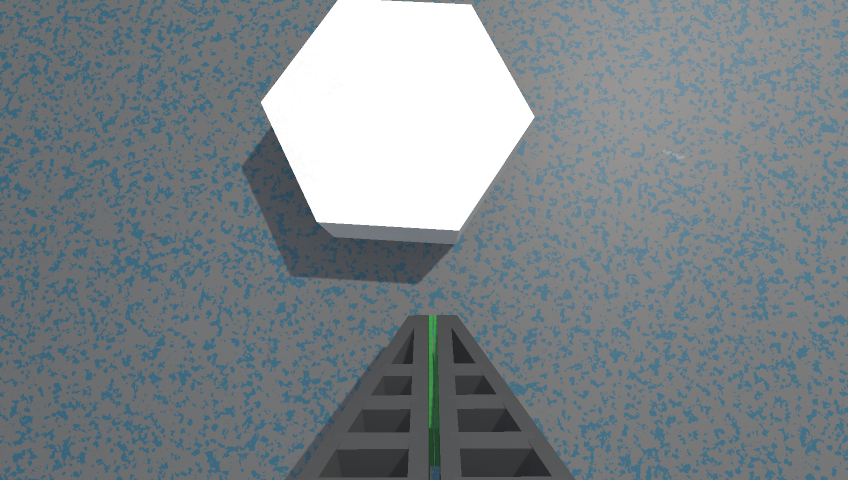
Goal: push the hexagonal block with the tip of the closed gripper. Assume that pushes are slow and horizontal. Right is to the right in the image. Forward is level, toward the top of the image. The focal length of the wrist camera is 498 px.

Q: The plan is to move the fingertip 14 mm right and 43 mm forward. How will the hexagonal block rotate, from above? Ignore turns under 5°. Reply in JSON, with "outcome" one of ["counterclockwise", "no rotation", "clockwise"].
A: {"outcome": "counterclockwise"}

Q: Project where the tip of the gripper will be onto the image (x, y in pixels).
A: (487, 169)

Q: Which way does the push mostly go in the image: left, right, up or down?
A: up

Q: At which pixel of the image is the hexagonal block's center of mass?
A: (399, 126)
